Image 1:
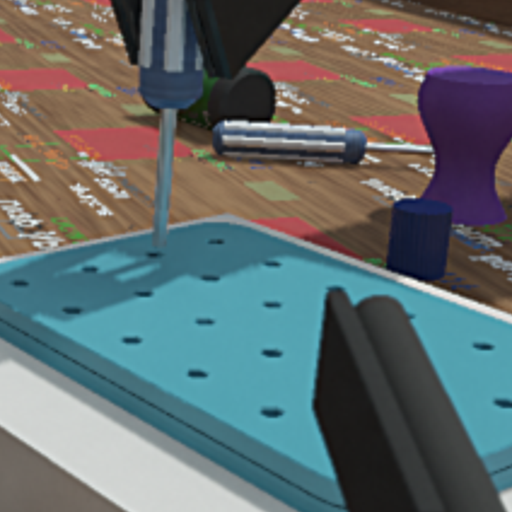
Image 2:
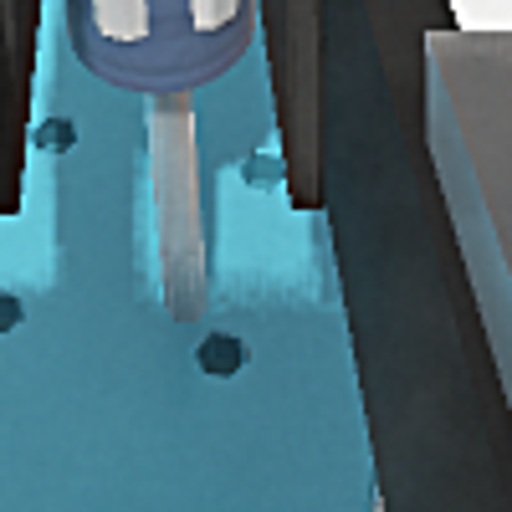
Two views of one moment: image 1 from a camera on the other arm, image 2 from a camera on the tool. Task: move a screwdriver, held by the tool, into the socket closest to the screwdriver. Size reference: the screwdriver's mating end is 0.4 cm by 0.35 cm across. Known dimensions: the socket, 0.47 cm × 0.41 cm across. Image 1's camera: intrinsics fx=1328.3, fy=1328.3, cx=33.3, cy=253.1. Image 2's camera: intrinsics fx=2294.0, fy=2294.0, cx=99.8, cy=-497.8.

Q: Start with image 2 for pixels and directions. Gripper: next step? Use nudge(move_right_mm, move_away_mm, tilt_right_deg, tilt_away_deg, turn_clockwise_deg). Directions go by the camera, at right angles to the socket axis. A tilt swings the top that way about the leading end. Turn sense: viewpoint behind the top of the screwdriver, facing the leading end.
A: nudge(3.1, -2.4, 2, 0, 14)
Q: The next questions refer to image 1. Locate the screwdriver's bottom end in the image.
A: x=159, y=245
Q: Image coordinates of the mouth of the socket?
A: x=154, y=254
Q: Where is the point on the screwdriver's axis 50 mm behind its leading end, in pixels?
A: x=173, y=49
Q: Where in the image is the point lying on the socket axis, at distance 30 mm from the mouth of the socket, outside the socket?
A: x=160, y=139
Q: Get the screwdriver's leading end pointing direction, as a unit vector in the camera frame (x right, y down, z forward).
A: [-0.04, 0.94, 0.34]
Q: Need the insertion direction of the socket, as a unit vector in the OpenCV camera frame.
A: [-0.02, 0.95, 0.31]
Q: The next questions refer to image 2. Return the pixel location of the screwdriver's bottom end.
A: x=186, y=307
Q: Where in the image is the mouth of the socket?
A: x=222, y=352
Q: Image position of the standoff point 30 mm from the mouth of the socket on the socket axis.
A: x=217, y=144
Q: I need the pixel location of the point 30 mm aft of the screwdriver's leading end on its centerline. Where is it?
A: x=167, y=93
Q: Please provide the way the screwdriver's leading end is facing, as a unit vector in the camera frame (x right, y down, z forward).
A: [0.07, 0.81, 0.59]
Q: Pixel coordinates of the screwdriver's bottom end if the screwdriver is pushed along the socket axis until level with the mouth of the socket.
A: x=187, y=330
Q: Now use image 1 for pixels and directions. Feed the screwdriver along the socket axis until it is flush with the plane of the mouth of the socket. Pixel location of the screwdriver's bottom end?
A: x=158, y=259
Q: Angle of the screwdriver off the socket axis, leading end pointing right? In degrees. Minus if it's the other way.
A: -1
